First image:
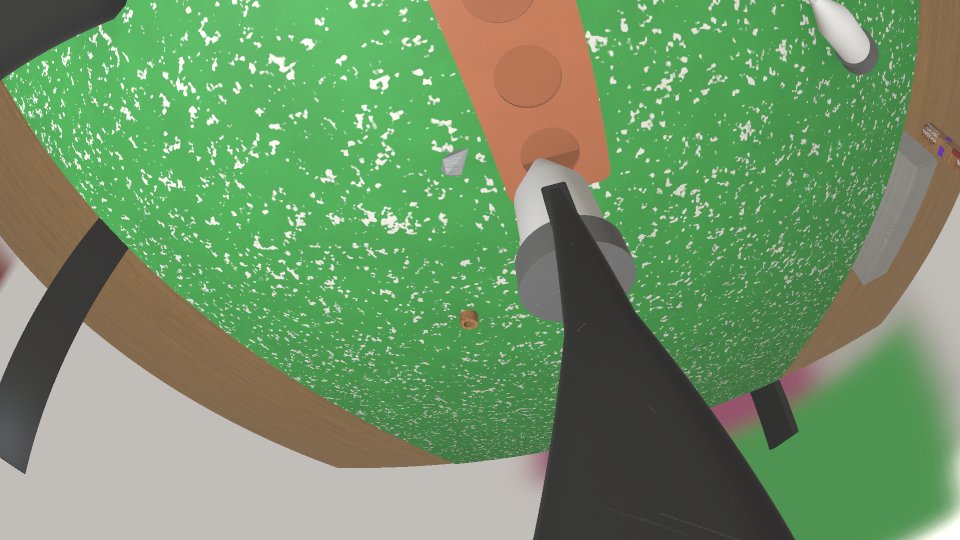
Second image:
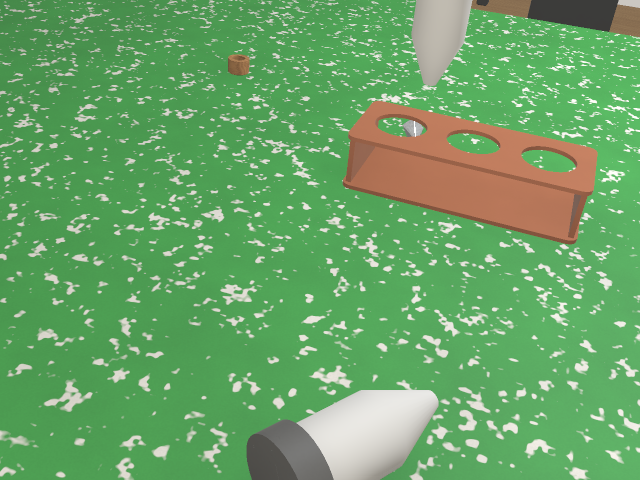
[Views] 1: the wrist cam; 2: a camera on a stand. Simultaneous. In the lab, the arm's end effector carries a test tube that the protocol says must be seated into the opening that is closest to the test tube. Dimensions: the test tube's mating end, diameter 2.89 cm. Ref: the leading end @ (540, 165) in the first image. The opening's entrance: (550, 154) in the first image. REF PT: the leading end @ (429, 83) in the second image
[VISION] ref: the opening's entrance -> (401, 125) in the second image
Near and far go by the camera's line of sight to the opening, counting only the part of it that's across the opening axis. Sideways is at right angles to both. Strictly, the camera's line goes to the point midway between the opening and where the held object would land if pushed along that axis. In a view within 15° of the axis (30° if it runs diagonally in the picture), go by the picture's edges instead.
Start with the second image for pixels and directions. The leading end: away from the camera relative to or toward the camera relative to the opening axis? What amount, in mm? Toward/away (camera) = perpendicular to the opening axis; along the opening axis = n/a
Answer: away, 5.0 mm
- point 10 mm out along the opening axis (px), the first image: (554, 164)
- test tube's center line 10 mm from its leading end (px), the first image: (544, 177)
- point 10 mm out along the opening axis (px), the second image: (403, 108)
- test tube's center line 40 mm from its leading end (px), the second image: (442, 12)
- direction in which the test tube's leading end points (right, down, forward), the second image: [-0.09, 0.83, 0.56]
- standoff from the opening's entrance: 25.4 mm
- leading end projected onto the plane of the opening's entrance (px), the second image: (422, 124)
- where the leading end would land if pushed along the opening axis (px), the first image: (531, 140)
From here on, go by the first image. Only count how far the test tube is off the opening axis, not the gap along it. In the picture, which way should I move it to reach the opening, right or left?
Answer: right
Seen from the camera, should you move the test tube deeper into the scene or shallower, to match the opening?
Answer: Deeper
